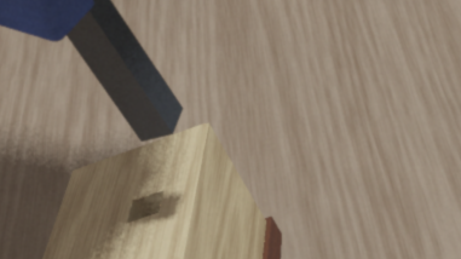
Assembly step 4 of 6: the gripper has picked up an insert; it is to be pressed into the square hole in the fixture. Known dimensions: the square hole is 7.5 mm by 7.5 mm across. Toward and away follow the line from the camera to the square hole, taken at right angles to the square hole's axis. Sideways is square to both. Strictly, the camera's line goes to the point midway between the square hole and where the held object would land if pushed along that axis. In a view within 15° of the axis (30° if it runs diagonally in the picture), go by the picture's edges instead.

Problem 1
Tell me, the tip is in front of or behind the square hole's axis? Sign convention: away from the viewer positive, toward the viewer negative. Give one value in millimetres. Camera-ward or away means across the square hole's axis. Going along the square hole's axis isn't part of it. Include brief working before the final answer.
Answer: Tip at [163, 126], square hole at [145, 206]
Gap along the axis ≈ 22.2 mm
Pushed straight in, it lands at [216, 213]
Its miss has a component of 44.6 px toward the viewer
Scale that way ≈ 2.55 px/mm
Offset = 44.6 / 2.55 = 17.5 mm
So: -17.5

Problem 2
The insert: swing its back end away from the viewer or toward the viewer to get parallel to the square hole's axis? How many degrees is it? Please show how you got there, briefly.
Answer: Tip at [163, 126]
20 mm back along its center line: [108, 46]
If it were straight, that would be at [111, 41]
The difference has a component of 2.1 px toward the viewer
At about 2.11 px/mm, that's 2.1 / 2.11 = 1.0 mm
Its back end leans asin(1.0 / 20) = 3° that way, so its tip points away from the viewer
So: 3° away

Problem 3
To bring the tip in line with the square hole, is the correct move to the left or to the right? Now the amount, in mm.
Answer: 11.2 mm left

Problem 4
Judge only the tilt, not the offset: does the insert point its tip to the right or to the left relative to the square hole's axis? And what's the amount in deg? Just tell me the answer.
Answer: 3° right

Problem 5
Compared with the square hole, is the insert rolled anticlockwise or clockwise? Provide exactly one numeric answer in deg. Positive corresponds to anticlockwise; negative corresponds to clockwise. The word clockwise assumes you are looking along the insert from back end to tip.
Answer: -11
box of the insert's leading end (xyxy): [142, 109, 184, 143]
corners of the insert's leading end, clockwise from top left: [153, 117], [184, 109], [174, 135], [142, 143]
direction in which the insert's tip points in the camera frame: [0.46, 0.75, 0.48]
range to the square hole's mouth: 25.0 cm
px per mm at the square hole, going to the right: 4.9
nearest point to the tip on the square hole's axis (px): [92, 123]
